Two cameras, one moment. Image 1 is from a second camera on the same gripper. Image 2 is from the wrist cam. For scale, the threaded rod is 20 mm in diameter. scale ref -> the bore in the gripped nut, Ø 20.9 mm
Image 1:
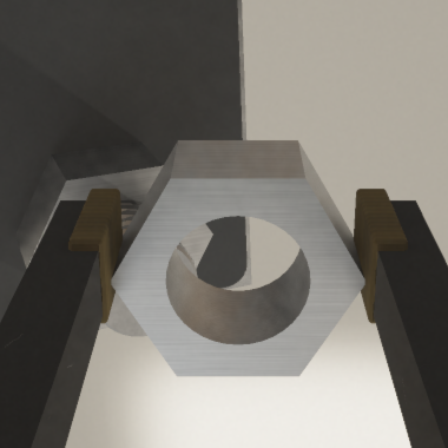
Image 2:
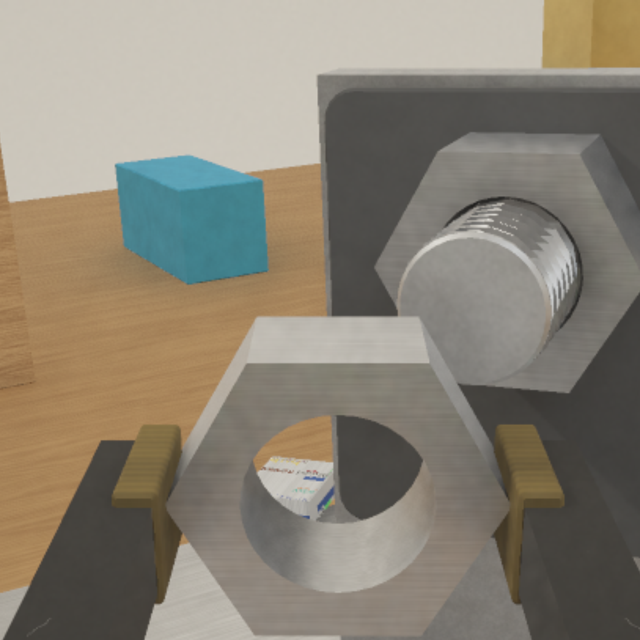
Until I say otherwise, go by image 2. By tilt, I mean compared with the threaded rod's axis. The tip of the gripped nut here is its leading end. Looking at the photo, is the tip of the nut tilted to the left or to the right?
To the left.

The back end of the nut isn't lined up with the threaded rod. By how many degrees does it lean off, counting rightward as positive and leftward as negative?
+20°

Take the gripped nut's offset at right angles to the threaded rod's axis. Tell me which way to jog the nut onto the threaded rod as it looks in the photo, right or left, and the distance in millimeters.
Right, 12.3 millimeters

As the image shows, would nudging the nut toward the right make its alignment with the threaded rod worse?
No

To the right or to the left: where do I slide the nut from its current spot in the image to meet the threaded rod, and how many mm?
To the right, 12.3 mm

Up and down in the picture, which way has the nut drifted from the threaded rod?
Down

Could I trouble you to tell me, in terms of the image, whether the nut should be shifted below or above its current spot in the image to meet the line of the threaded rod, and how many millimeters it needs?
Above, 14.1 mm
